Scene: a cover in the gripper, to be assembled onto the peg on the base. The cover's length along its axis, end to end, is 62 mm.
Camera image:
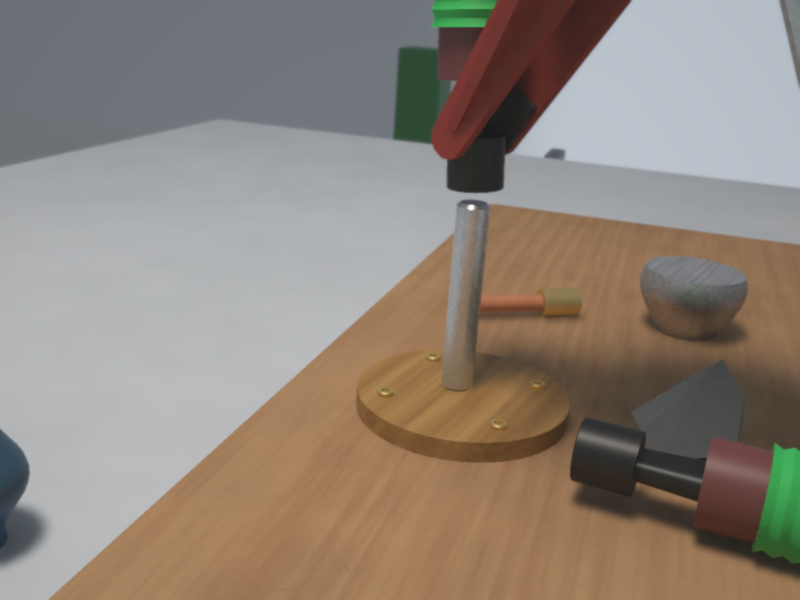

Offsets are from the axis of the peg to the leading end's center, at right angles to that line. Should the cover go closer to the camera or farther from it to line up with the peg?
Closer
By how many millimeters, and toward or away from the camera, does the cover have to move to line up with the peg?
4.1 mm toward the camera.
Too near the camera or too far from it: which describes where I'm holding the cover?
Too far from it.
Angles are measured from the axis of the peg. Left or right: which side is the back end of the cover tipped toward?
Left
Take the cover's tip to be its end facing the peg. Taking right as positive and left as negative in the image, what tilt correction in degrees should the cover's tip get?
-4°
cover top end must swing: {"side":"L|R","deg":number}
{"side":"R","deg":4}
